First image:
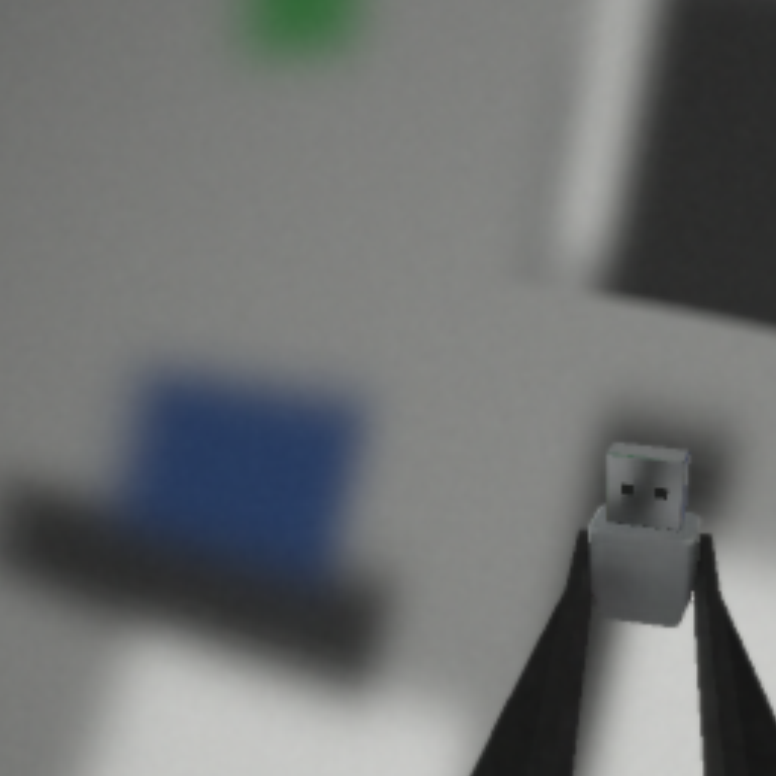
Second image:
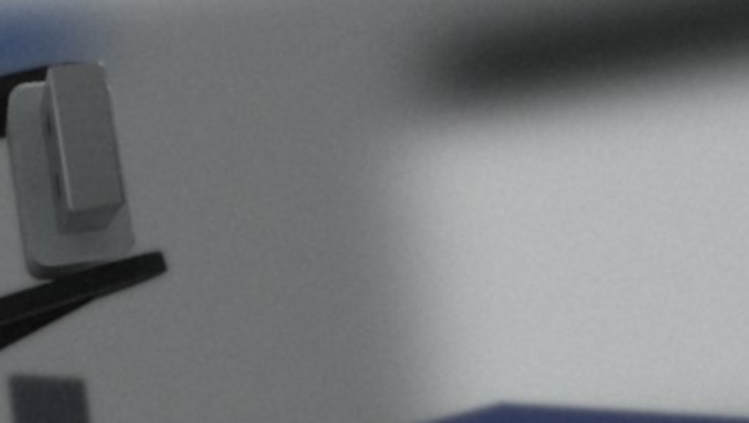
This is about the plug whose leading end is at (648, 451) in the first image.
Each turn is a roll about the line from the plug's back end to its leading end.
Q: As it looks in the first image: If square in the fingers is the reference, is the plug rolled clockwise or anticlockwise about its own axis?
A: clockwise
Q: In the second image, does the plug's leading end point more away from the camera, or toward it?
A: toward
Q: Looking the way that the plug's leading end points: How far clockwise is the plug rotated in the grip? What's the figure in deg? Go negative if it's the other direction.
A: -10
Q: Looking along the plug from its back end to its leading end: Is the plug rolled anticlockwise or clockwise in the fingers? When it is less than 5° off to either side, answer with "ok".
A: anticlockwise
